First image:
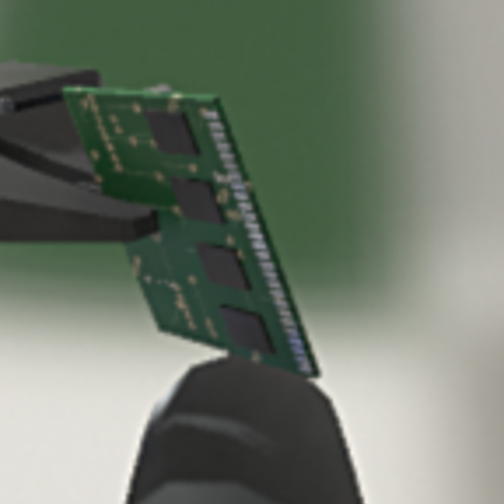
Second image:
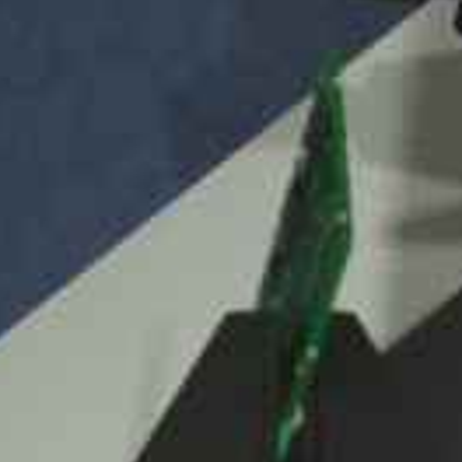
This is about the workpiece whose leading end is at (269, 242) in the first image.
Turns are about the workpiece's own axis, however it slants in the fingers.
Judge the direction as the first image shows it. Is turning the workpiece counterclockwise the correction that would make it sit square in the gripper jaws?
no
